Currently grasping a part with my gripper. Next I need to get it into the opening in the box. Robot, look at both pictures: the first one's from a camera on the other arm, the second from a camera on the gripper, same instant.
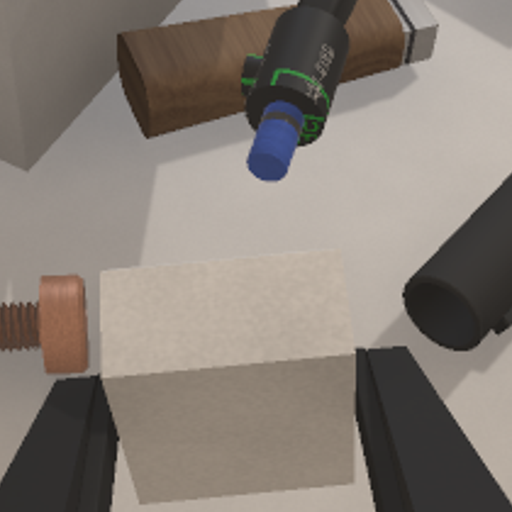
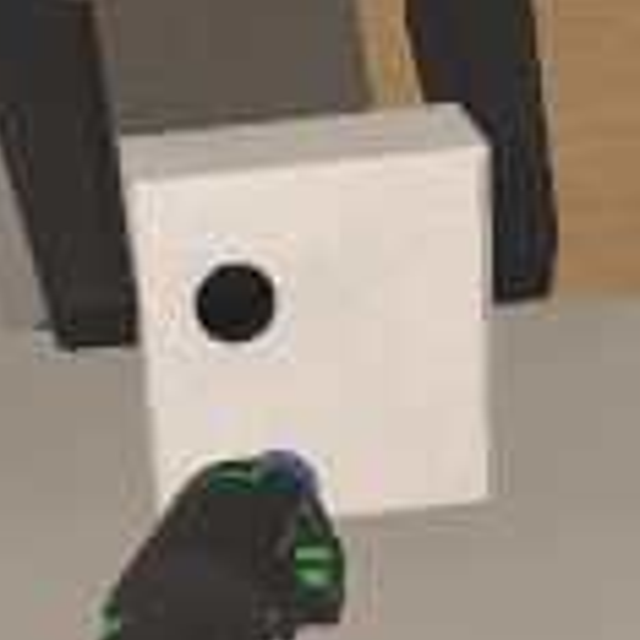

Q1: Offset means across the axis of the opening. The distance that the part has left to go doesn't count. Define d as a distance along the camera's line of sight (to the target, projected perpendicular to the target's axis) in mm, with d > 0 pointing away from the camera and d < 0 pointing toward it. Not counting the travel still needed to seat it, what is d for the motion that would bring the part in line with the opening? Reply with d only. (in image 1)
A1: -5.6

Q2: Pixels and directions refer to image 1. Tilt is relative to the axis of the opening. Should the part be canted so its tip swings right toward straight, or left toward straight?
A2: Right

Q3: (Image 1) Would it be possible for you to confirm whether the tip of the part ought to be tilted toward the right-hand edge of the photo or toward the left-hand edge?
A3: It ought to be tilted toward the right-hand edge.
